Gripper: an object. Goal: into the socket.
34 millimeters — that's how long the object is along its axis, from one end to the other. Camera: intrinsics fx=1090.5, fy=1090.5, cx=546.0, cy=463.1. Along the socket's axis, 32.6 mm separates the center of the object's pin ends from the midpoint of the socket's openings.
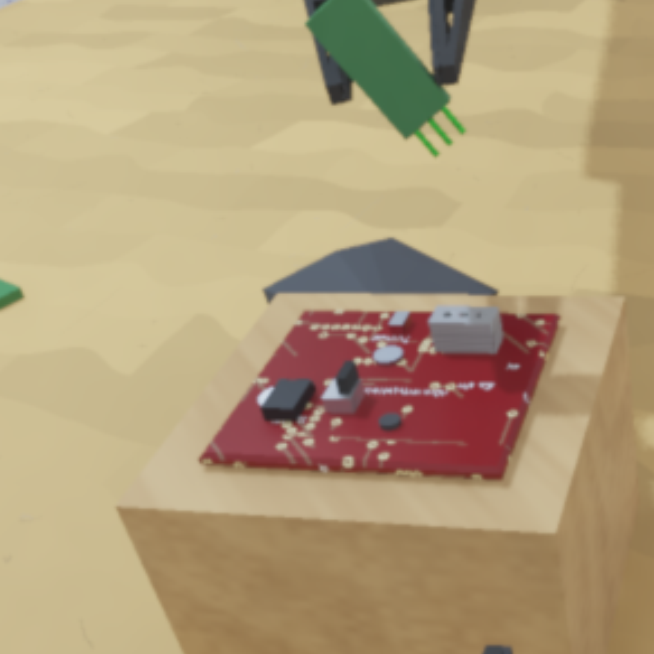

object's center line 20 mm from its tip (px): [379, 61]

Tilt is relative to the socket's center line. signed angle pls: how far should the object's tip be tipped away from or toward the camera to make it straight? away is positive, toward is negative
+12°

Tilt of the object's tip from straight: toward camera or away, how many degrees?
Toward, 12°

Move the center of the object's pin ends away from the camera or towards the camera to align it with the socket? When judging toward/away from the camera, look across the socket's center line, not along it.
towards

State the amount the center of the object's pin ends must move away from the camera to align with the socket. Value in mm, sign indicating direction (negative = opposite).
-9
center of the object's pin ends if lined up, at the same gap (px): [437, 165]
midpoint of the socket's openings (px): [463, 314]
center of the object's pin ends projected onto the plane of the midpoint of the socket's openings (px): [475, 290]

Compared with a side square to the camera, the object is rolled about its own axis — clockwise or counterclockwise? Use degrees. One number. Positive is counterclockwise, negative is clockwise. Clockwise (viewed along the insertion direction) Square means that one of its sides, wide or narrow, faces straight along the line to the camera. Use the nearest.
-13

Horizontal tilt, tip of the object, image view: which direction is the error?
Right

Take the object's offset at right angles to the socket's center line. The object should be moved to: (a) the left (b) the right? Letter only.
a

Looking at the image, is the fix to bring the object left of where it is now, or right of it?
The fix is to bring it left.
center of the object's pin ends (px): [450, 144]
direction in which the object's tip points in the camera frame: [0.63, 0.67, 0.39]
